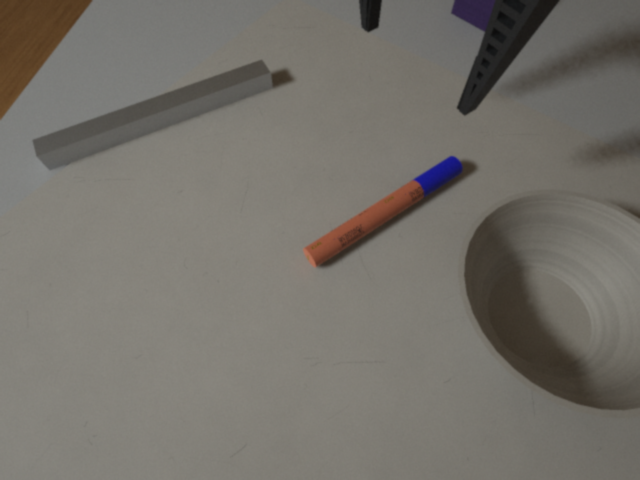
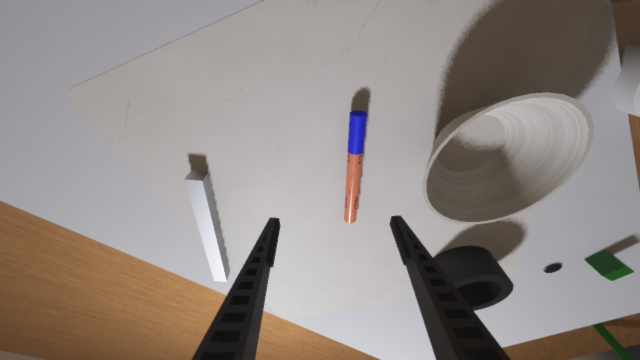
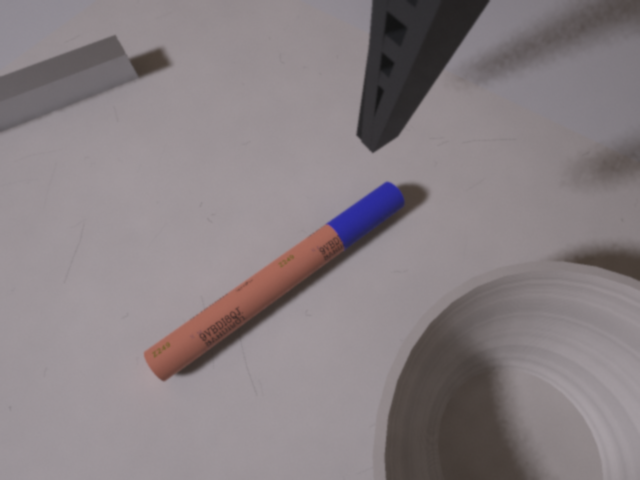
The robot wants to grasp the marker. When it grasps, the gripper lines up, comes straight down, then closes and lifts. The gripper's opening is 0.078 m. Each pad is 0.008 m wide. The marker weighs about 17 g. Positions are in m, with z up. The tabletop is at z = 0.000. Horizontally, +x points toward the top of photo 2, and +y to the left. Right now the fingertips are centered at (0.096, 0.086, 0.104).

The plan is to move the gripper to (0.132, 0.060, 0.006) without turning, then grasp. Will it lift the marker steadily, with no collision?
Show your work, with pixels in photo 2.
Open fingertips: (317, 121) and (398, 120)
Their height above the table: 0.006 m
Way in: clear.
The fingers overlap it by 0.010 m from their tips.
Width at the pads: 0.015 m
Once gripped, the pads press on it head-on.
Weight: about 17 g
Center of mass: (353, 174), 0.061 m horizontally from the middle of where it's gripped
The pads can hold that.
Answer: Yes

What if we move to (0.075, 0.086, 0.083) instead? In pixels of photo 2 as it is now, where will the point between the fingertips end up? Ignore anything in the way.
(332, 219)

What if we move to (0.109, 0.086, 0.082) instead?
(333, 187)

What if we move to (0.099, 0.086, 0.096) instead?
(334, 210)

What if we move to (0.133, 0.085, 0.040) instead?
(333, 134)
